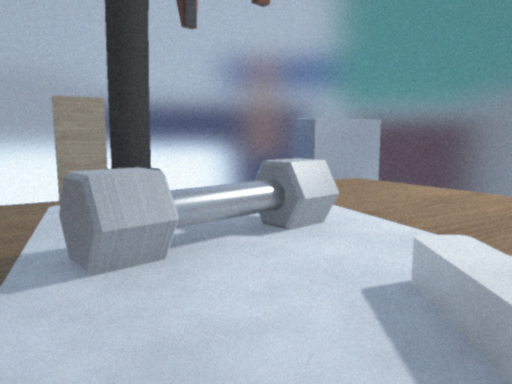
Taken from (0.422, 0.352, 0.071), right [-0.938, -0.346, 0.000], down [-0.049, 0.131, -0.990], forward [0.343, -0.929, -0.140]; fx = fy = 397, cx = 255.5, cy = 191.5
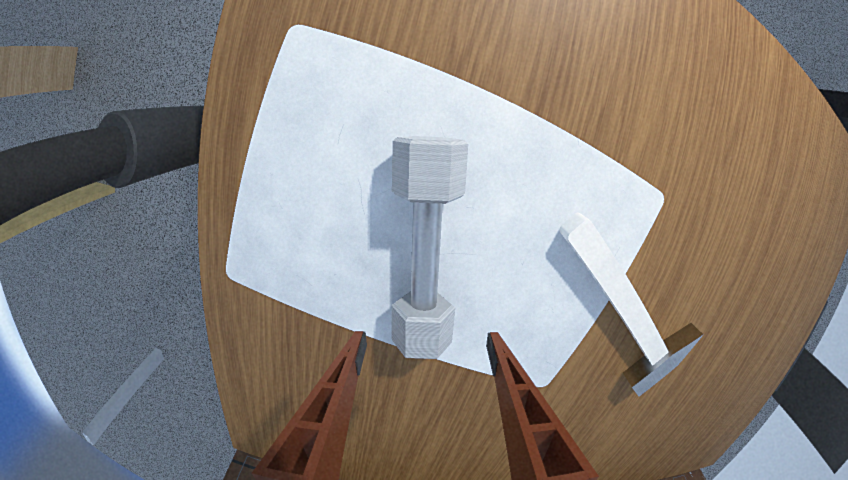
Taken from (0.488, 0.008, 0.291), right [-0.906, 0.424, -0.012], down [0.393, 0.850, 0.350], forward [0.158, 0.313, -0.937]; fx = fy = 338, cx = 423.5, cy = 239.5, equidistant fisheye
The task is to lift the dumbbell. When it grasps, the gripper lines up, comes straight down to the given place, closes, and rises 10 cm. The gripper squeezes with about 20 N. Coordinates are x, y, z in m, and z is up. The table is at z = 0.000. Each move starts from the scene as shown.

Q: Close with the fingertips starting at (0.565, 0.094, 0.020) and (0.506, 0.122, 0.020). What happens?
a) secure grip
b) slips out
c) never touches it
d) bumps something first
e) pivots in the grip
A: a

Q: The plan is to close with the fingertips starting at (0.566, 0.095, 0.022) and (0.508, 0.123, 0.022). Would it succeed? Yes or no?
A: Yes

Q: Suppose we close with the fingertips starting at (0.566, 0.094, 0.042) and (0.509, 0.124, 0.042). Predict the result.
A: The fingers miss it, and close on air.

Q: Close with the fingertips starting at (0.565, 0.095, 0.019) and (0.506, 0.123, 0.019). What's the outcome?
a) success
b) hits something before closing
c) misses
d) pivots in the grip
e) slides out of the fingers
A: a
